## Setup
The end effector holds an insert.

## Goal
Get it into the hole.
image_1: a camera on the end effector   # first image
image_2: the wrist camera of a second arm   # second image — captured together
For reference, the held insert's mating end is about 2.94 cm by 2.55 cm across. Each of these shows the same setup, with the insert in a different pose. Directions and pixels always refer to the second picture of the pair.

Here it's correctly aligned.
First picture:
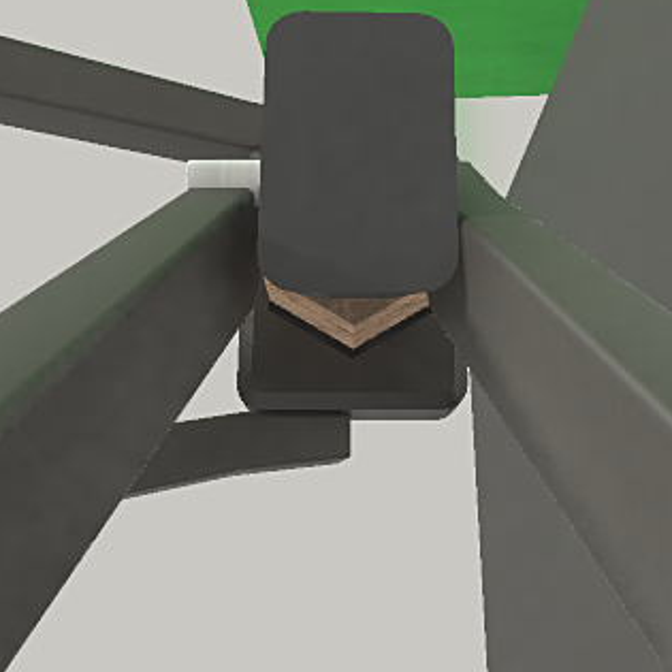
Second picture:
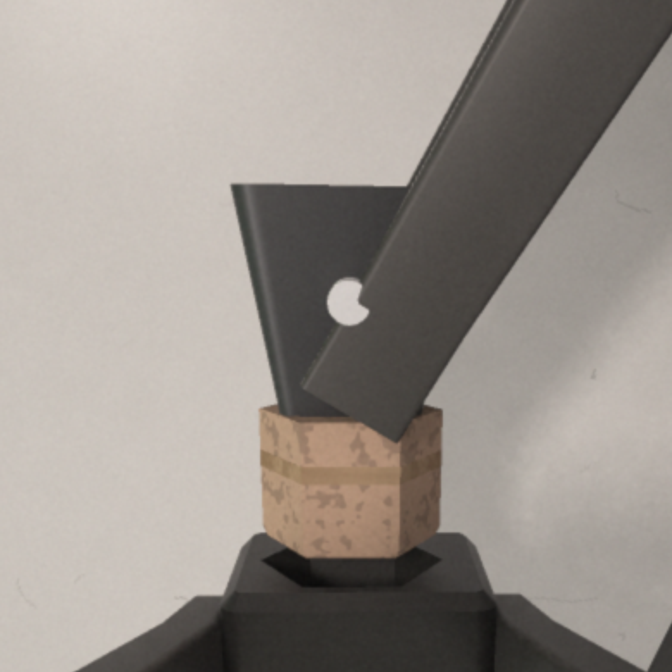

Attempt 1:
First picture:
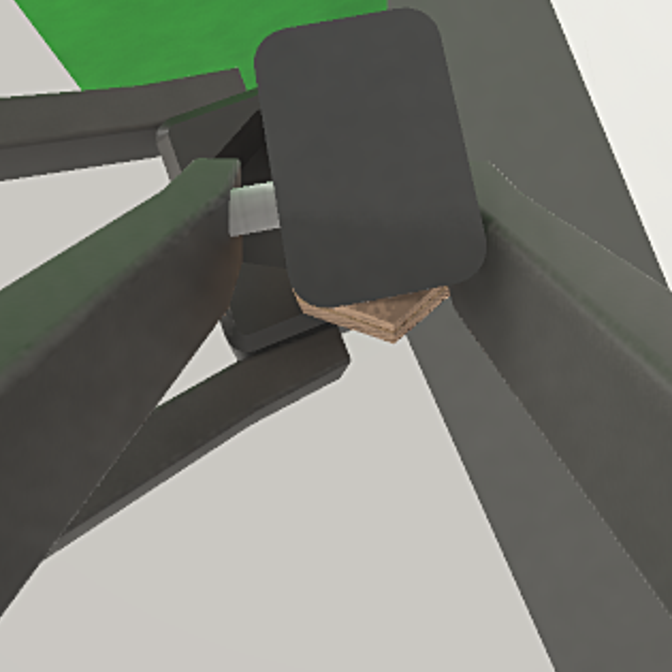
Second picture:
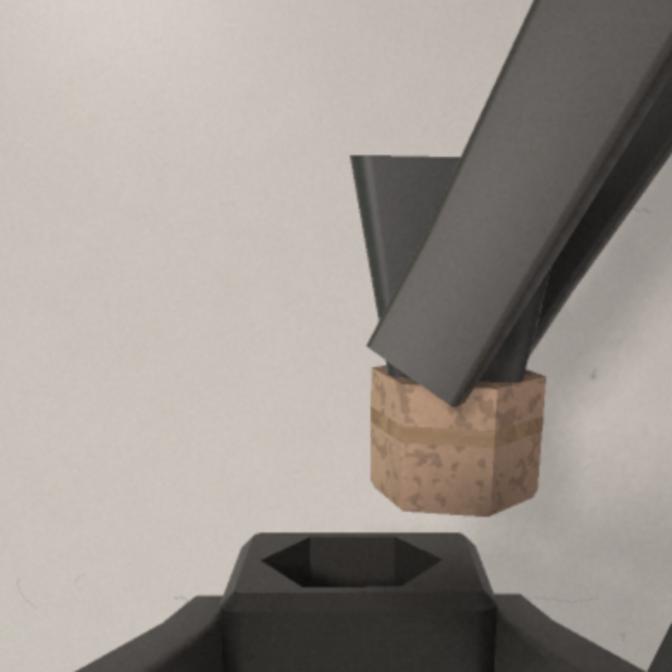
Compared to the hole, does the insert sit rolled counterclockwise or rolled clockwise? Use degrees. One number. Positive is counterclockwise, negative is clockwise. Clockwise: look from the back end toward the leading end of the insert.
-11
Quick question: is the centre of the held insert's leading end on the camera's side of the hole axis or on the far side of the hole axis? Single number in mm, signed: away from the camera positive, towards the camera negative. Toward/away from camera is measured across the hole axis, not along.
9.5
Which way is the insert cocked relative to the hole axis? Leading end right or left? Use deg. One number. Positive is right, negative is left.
0
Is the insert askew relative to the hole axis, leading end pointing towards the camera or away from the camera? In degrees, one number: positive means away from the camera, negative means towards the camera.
3
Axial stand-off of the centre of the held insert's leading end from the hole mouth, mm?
9.5 mm
